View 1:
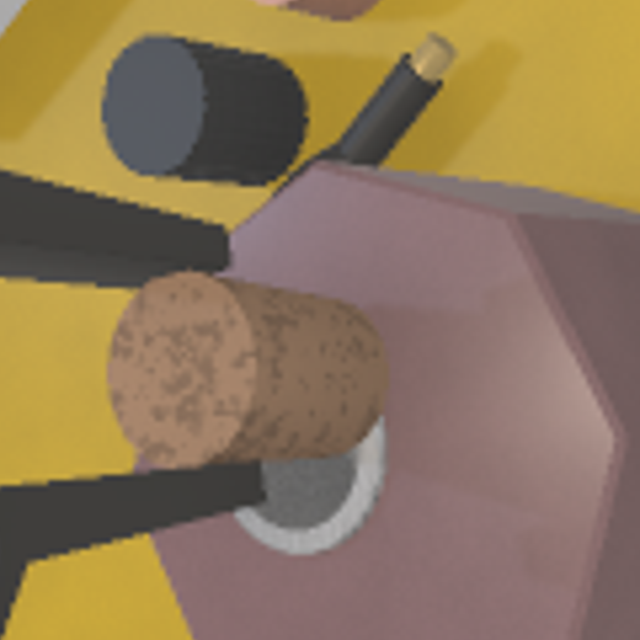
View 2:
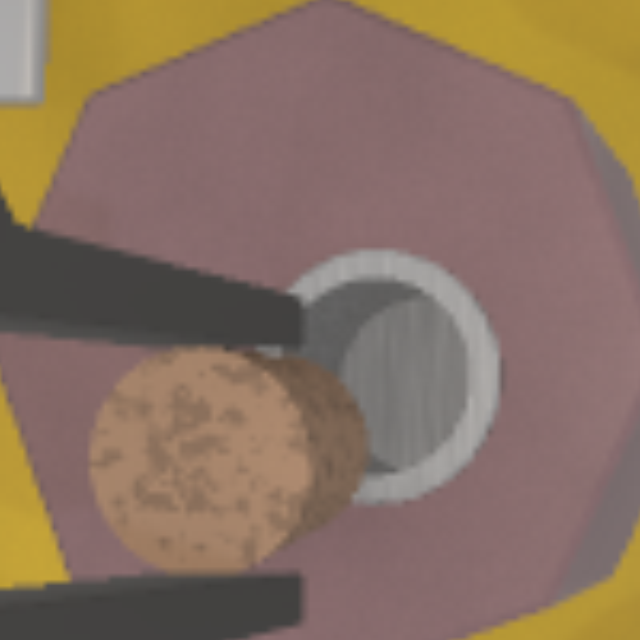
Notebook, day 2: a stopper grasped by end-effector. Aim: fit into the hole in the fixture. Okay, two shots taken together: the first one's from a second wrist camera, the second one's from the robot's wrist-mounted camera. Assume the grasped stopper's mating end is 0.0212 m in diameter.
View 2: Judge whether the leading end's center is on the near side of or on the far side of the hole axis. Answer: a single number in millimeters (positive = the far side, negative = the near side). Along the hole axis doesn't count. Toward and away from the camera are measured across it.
+9.0
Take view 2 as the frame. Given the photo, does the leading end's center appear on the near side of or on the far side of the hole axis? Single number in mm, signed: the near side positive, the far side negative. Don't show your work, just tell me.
-9.0
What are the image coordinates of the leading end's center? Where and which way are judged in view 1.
(324, 377)
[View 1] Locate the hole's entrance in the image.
(291, 446)
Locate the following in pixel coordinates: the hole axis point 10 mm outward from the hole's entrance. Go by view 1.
(241, 452)
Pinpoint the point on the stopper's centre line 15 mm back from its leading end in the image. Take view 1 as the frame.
(246, 373)
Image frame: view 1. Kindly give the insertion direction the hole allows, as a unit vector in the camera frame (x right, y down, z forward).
[0.56, -0.03, 0.83]
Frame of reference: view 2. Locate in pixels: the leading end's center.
(280, 445)
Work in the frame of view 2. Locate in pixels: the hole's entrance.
(373, 376)
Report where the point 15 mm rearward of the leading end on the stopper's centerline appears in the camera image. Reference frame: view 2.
(237, 454)
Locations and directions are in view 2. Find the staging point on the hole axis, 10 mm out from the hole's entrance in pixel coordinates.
(350, 372)
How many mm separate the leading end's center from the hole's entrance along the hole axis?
3.5 mm
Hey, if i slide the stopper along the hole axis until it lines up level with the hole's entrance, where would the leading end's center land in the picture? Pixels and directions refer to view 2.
(289, 445)
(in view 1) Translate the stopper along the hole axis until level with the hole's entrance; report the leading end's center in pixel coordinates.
(341, 376)
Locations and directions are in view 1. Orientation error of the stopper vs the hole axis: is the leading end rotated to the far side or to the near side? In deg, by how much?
0.2° to the near side
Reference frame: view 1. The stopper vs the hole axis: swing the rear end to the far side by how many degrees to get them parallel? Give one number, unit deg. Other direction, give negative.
-0.2
